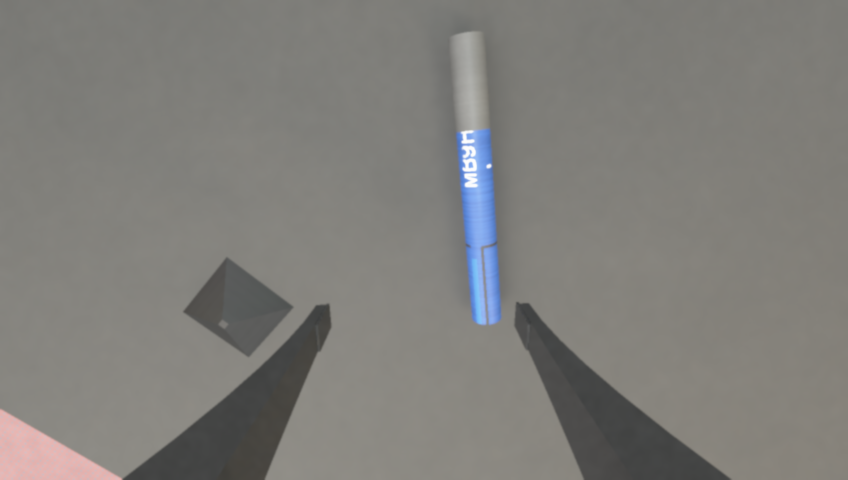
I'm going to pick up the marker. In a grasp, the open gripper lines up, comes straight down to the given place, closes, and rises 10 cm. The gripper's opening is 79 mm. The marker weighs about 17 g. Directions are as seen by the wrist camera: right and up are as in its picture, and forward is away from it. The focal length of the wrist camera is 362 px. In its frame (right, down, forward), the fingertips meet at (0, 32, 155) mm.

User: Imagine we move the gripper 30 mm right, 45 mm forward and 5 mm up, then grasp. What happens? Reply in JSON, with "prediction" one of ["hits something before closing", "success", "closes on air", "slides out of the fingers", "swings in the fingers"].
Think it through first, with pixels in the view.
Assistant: Open fingertips: (406, 289) and (549, 288)
Their height above the table: 5 mm
Way in: clear.
The fingers overlap it by 11 mm from their tips.
Width at the pads: 16 mm
Once gripped, the pads press on it head-on.
Weight: about 17 g
Center of mass: (477, 192), 55 mm horizontally from the middle of where it's gripped
The pads can hold that.
Answer: {"prediction": "success"}

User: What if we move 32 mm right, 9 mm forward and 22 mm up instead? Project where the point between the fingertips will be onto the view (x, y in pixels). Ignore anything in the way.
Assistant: (494, 262)

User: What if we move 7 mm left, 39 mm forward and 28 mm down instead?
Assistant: (409, 350)

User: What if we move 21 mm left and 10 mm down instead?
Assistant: (373, 337)

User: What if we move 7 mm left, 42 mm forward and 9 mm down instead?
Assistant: (409, 314)

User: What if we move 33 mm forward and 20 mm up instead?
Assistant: (423, 262)

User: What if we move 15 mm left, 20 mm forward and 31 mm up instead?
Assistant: (391, 242)
